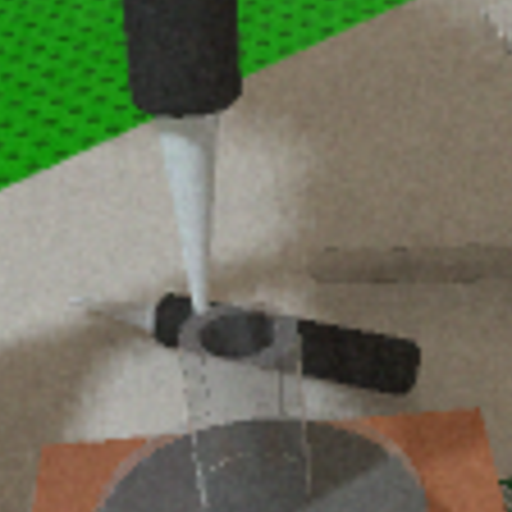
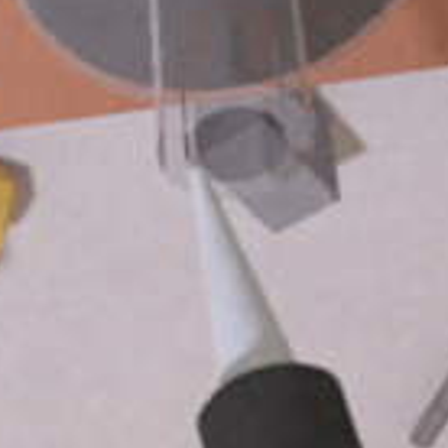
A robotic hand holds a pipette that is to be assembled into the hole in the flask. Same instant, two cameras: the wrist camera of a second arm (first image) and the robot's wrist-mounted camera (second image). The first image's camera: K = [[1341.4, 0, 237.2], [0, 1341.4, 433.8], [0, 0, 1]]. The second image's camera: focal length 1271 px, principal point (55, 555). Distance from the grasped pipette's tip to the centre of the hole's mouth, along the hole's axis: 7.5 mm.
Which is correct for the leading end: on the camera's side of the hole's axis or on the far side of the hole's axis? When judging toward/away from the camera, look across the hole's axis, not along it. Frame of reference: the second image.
Camera's side

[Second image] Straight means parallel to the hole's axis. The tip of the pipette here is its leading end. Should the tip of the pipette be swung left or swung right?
It should be swung right.

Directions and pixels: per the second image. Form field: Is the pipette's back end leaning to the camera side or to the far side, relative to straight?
The back end leans 3° to the far side.

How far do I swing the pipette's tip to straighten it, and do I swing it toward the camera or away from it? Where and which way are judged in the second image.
3°, away from the camera

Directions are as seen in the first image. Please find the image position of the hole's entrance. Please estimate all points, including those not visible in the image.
(237, 334)

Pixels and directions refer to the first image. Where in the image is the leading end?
(200, 311)

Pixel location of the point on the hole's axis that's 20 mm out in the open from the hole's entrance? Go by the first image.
(223, 214)

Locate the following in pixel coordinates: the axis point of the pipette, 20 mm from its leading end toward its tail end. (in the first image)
(191, 172)

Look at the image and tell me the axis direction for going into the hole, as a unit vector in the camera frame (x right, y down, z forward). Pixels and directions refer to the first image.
[0.10, 0.77, 0.63]

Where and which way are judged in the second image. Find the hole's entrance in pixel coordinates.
(235, 146)

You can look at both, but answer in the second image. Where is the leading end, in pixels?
(197, 173)

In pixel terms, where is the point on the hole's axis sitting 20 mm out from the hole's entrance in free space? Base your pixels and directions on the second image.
(248, 288)

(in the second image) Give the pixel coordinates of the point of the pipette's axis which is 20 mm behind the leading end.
(243, 324)

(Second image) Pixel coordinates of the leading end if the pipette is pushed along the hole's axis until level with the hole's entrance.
(193, 121)

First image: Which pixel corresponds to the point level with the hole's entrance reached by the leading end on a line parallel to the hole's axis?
(206, 354)

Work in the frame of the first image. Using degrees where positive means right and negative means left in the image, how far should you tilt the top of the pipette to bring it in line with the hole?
-3°

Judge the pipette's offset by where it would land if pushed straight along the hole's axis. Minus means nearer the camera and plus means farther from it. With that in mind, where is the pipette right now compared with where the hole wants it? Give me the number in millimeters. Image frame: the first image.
-4 mm

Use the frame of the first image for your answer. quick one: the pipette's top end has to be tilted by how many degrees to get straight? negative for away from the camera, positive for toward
+10°

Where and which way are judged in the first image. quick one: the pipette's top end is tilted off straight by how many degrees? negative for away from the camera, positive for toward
-10°
